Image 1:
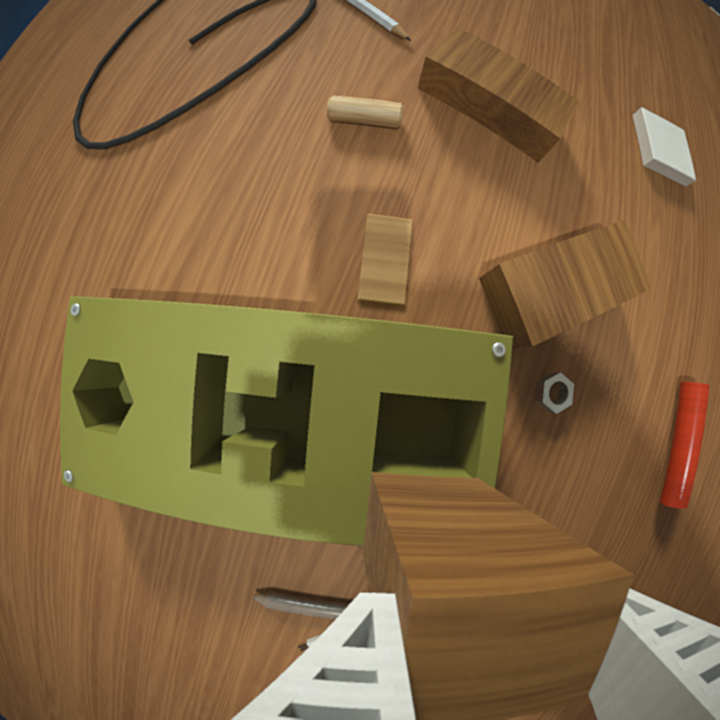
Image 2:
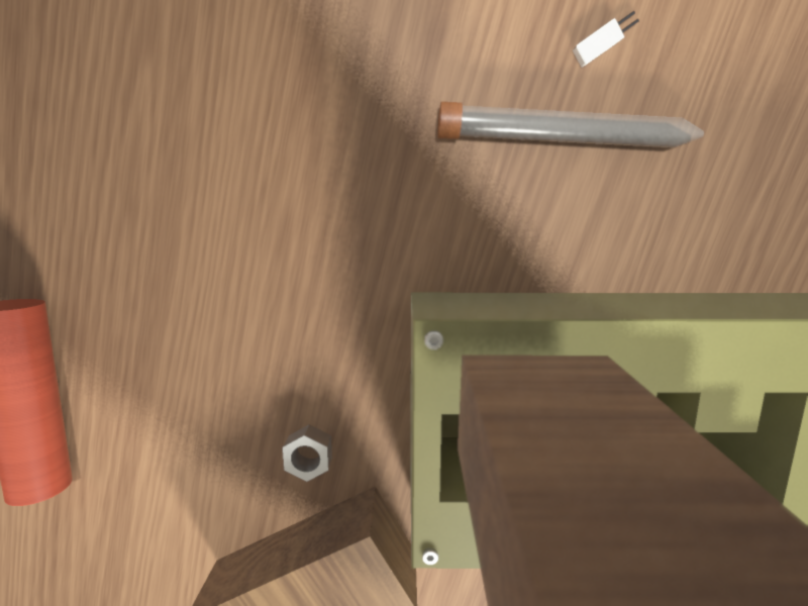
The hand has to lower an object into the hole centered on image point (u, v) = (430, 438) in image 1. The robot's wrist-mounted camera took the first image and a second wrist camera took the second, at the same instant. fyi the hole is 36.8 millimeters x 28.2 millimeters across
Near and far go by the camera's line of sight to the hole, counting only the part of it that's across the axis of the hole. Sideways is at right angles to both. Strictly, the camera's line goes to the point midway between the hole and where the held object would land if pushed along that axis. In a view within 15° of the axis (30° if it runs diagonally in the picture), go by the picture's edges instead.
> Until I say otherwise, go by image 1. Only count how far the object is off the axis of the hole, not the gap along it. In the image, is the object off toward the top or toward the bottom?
Bottom

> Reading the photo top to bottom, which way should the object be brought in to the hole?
Toward the top

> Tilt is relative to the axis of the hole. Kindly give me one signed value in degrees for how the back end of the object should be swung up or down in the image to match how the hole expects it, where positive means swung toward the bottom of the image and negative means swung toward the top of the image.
+3°

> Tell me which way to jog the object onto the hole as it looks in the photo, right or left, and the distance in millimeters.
Right, 4.5 millimeters

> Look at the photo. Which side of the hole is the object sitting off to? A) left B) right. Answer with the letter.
A
